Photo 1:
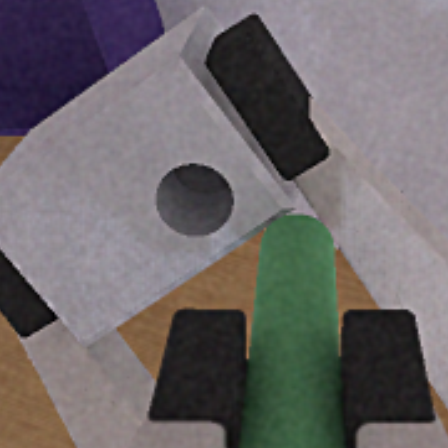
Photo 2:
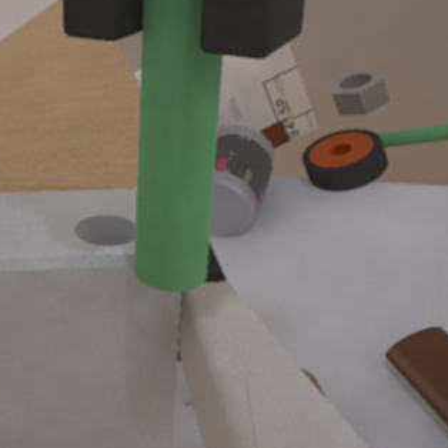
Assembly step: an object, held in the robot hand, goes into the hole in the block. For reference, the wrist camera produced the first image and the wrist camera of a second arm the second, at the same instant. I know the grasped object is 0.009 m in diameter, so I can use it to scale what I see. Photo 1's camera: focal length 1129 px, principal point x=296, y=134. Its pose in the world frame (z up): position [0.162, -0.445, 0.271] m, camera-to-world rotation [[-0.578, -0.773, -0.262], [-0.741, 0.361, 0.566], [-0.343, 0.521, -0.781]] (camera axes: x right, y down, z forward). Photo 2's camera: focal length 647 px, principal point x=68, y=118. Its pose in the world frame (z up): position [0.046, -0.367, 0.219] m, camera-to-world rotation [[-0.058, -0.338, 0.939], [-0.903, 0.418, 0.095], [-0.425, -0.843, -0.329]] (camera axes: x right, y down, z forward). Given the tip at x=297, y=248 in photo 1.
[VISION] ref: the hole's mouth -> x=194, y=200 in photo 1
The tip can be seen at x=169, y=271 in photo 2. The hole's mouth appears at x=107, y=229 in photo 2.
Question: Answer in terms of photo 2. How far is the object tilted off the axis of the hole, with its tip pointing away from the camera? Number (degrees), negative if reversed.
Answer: 0
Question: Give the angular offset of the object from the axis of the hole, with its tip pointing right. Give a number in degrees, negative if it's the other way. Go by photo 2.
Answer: 0
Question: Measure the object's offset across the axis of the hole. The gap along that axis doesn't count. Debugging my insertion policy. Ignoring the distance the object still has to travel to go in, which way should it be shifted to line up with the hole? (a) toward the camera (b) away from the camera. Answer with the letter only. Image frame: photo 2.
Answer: b
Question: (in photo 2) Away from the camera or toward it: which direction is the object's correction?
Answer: Away from the camera.
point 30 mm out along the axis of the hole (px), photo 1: x=162, y=309
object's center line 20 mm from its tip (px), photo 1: x=295, y=323
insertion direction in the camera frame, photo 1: [0.02, -0.29, 0.96]
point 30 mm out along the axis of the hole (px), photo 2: x=110, y=21
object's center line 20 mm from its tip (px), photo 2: x=178, y=121
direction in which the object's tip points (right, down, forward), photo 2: [0.00, 0.95, 0.31]
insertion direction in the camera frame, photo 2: [0.00, 0.95, 0.31]
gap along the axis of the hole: 0 mm
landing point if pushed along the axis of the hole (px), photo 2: x=169, y=273
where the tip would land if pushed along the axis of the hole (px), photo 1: x=297, y=247
